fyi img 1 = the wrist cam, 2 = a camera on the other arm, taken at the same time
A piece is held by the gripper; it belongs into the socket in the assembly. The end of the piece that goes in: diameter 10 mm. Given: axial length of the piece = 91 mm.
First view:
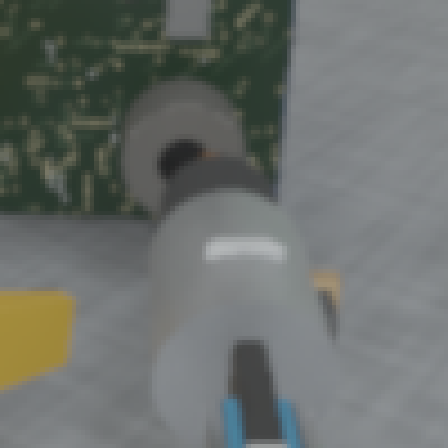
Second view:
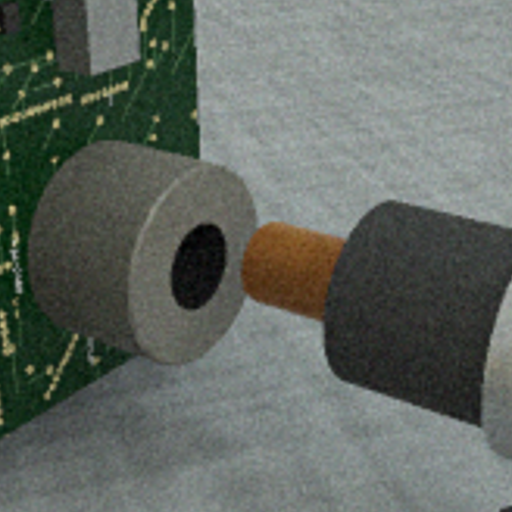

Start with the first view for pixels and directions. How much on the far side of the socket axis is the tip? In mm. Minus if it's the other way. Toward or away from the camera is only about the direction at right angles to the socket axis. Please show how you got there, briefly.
The first view: tip at (213, 176), socket at (184, 164)
The second view: tip at (264, 260), socket at (199, 266)
Let g be the gap along the axis, d the offset away from the first view's camera, and s the offset to the right in the first view
s ≈ 5.2 mm
In the first view it looks 2.7 mm out along the axis: 0.39 g + 0.92 d - 0.03 s = 2.7
In the second view it looks 7.3 mm out along the axis: 0.82 g + 0.38 d + 0.43 s = 7.3
Solving: g = 5.9 mm, d = 0.6 mm
Final answer: 0.6
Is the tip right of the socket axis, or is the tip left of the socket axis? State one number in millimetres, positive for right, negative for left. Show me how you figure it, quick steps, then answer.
Tip at (213, 176), socket at (184, 164)
Gap along the axis ≈ 5.9 mm
Pushed straight in, it lands at (211, 164)
Its miss has a component of 26.2 px right
Scale that way ≈ 5.09 px/mm
Offset = 26.2 / 5.09 = 5.1 mm
Final answer: 5.1
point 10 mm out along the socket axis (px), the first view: (186, 185)
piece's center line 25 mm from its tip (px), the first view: (222, 234)
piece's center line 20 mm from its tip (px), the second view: (412, 303)
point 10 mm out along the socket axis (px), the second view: (267, 287)
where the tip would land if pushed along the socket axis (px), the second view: (226, 249)
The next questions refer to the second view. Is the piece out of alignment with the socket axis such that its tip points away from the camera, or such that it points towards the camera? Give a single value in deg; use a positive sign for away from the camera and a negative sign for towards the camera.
0
